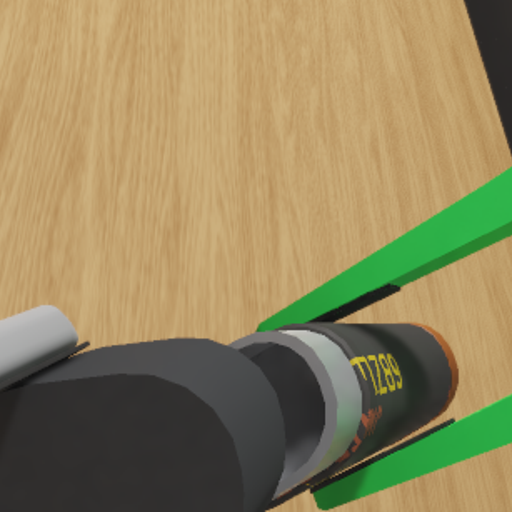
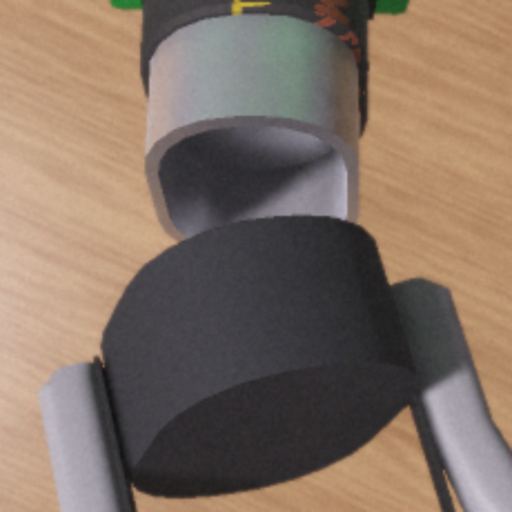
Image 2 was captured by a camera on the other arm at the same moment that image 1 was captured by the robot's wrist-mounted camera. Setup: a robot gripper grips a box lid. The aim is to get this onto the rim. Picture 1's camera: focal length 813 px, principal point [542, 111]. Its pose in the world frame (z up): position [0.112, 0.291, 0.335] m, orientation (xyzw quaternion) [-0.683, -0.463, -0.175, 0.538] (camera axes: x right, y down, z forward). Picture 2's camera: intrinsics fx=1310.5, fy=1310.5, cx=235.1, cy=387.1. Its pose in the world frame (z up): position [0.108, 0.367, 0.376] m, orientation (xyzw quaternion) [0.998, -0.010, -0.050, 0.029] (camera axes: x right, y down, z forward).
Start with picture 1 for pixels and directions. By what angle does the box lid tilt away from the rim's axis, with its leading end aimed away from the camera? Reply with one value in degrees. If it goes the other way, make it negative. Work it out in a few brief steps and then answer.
Leading end at [153, 445]
10 mm back along its center line: [117, 476]
If it were straight, that would be at [110, 456]
The difference has a component of 3.0 px toward the camera
At about 7.85 px/mm, that's 3.0 / 7.85 = 0.4 mm
Its back end leans asin(0.4 / 10) = 2° that way, so its leading end points away from the camera
So: 2
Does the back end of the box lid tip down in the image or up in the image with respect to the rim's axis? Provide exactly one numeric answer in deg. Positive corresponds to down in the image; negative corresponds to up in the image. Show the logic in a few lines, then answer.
Leading end at [153, 445]
10 mm back along its center line: [117, 476]
If it were straight, that would be at [110, 456]
The difference has a component of 21.0 px down in the image
At about 8.35 px/mm, that's 21.0 / 8.35 = 2.5 mm
Its back end leans asin(2.5 / 10) = 14° that way, so its leading end points up in the image
So: 14
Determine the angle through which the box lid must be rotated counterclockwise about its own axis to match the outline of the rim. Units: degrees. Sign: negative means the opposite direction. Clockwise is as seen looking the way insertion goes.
24
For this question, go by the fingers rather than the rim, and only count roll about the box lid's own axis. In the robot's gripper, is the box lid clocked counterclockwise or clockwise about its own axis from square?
clockwise
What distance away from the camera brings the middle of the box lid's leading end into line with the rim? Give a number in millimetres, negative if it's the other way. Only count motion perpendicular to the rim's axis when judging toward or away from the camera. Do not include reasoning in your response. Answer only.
-7.8
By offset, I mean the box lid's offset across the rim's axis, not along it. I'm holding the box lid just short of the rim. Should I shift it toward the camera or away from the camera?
I should shift it toward the camera.
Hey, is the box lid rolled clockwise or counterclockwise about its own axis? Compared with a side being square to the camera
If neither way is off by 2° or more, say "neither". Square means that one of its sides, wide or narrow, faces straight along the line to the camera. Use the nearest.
clockwise
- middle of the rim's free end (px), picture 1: [237, 426]
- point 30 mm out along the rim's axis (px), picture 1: [119, 458]
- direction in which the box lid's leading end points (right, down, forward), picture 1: [-0.02, 0.02, 1.00]
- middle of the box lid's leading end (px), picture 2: [235, 299]
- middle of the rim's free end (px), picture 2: [254, 195]
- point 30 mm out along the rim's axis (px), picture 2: [249, 453]
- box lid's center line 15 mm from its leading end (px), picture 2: [267, 421]
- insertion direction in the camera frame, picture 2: [0.02, -0.93, 0.38]
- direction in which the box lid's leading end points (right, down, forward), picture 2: [-0.23, -0.90, 0.36]
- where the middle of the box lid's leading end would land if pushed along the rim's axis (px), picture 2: [237, 228]
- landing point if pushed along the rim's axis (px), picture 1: [186, 436]
